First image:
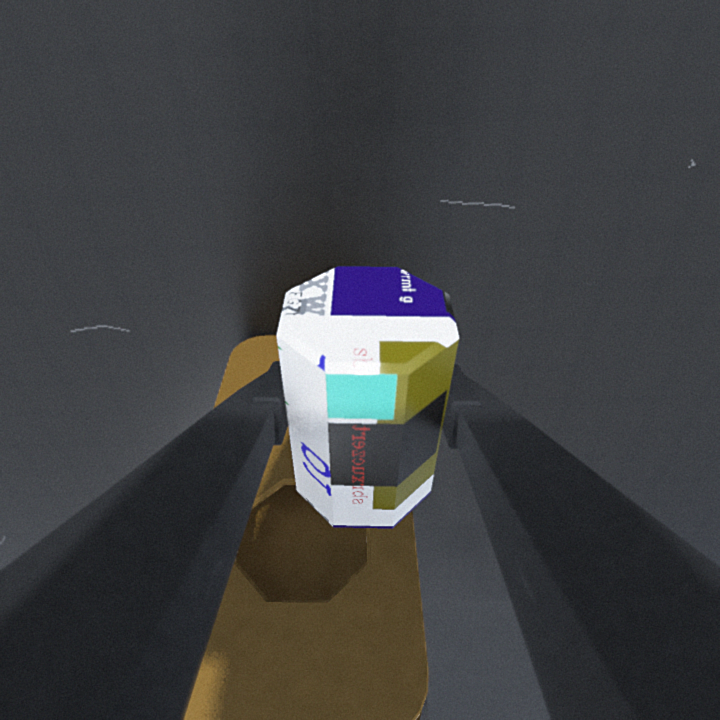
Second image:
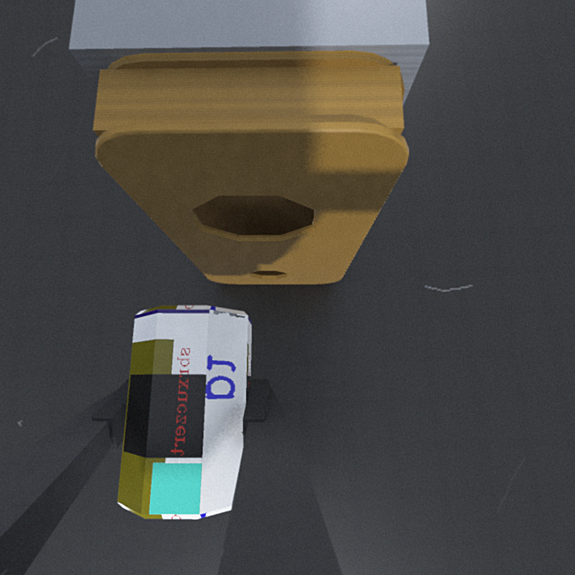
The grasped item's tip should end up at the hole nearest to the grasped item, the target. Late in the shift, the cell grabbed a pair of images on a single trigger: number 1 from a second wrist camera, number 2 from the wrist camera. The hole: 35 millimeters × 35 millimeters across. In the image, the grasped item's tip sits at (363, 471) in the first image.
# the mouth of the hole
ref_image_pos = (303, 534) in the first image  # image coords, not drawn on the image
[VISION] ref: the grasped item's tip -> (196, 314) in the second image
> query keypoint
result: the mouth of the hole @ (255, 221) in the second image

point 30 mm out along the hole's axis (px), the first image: (295, 465)
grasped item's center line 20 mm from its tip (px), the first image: (364, 415)
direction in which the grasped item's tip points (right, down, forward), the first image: [0.00, 0.75, 0.66]
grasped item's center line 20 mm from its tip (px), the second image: (192, 387)
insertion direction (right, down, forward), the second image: [0.01, -0.98, 0.21]
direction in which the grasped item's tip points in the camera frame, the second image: [0.00, -0.97, 0.24]
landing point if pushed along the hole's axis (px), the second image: (201, 221)
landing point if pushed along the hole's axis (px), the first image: (361, 535)
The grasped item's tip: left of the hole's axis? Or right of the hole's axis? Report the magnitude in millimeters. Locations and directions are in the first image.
16.0 mm right
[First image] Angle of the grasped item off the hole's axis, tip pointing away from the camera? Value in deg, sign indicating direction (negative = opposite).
2
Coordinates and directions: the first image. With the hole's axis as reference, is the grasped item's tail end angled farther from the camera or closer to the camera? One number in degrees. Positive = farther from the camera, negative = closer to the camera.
-2
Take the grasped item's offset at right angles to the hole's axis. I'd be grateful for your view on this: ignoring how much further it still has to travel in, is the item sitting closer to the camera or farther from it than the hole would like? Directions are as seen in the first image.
closer
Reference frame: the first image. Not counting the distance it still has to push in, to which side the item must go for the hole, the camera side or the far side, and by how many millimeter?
To the far side, 1.6 mm.
